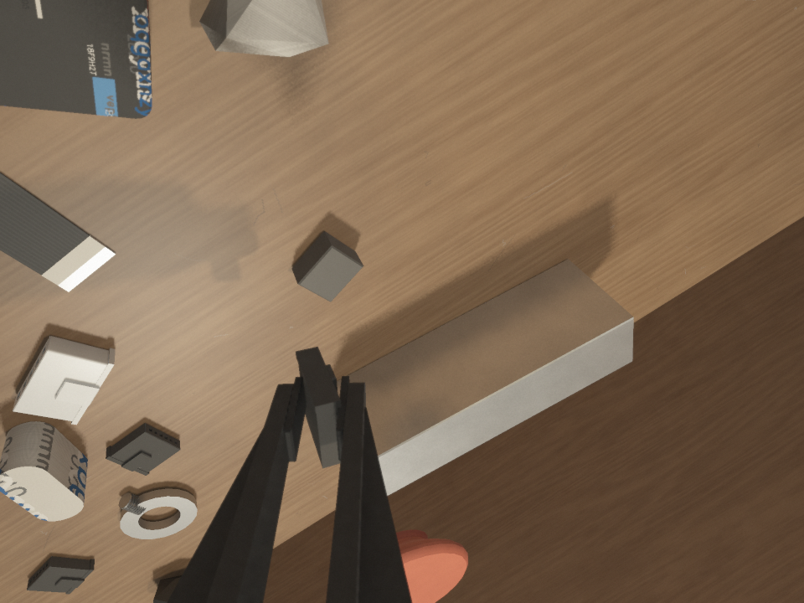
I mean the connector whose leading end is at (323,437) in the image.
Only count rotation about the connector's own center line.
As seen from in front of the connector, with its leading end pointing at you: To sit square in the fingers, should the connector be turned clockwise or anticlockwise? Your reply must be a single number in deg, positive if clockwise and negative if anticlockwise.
-20

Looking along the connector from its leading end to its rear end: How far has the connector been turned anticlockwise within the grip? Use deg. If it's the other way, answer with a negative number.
-20

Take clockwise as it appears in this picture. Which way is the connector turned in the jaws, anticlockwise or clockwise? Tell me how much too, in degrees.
20 degrees anticlockwise
